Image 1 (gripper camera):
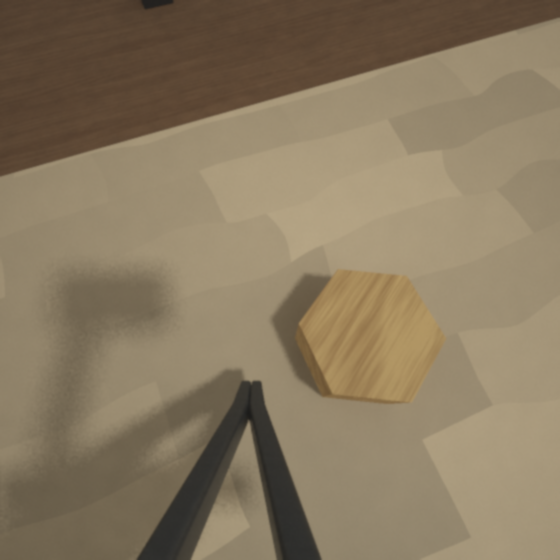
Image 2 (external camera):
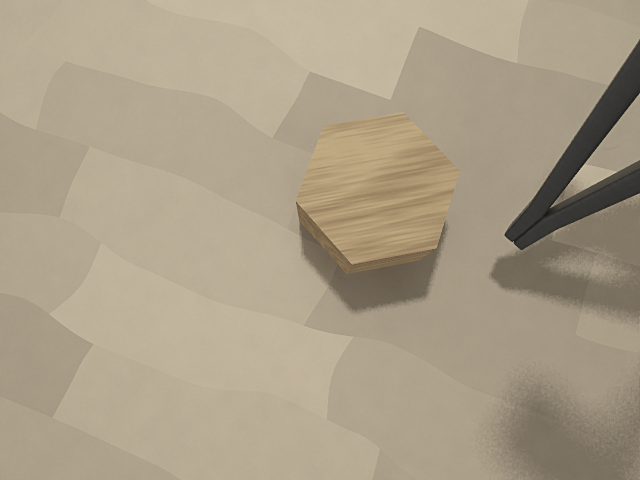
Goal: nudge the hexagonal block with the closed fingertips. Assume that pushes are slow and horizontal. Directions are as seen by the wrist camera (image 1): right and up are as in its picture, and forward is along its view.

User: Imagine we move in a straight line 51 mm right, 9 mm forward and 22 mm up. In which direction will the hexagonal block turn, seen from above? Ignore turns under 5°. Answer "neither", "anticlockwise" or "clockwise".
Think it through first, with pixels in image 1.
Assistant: The push goes from [251, 390] to [363, 336].
In image 1, it goes mostly right.
The center of mass is at [363, 338]. Projected to the push's height, it's at [367, 335].
The push's line passes through the center of mass.
Pushing right, through the center of mass, slides it with almost no turn.
Answer: neither

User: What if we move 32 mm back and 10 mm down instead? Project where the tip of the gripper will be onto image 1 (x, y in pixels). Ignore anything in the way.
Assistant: [243, 452]

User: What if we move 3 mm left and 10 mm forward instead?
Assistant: [246, 383]
